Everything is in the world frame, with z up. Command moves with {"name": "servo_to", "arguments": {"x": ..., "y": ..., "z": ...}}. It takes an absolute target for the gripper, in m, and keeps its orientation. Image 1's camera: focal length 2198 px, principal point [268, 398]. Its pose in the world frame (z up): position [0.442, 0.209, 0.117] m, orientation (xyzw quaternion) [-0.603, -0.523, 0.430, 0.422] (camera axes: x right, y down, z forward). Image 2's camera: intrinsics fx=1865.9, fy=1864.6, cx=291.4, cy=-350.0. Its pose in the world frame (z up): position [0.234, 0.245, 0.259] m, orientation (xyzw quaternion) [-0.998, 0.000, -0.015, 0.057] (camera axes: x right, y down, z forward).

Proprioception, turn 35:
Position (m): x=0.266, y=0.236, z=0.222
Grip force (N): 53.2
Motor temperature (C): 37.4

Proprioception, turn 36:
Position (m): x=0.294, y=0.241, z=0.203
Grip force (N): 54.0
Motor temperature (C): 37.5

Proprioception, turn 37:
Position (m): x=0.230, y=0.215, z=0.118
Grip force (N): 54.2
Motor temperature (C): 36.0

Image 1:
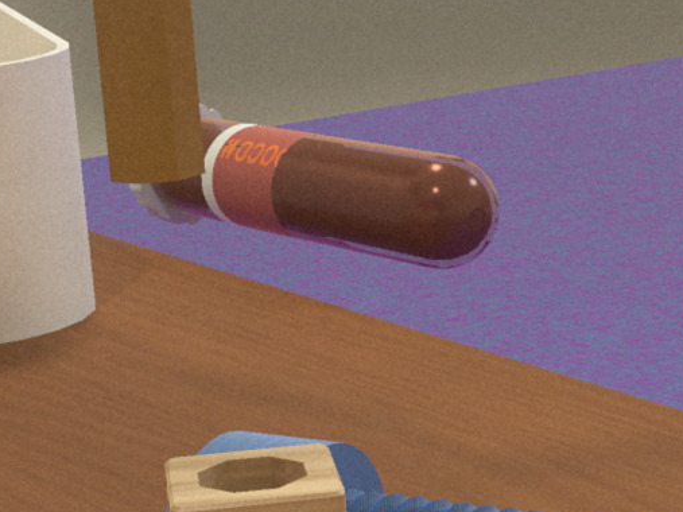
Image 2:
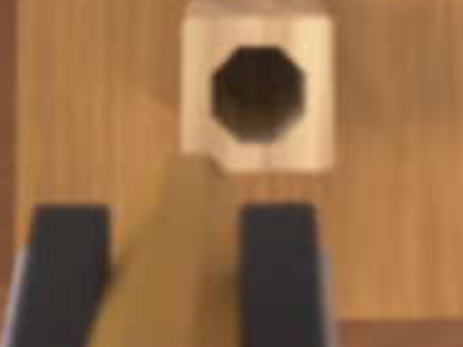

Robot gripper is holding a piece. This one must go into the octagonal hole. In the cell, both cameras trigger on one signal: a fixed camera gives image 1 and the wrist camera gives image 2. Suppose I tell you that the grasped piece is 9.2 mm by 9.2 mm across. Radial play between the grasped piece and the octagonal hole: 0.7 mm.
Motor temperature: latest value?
36.0 C
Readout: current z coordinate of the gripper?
0.118
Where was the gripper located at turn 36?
x=0.294, y=0.241, z=0.203
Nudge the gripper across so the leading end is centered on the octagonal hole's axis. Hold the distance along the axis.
{"name": "servo_to", "arguments": {"x": 0.237, "y": 0.221, "z": 0.118}}
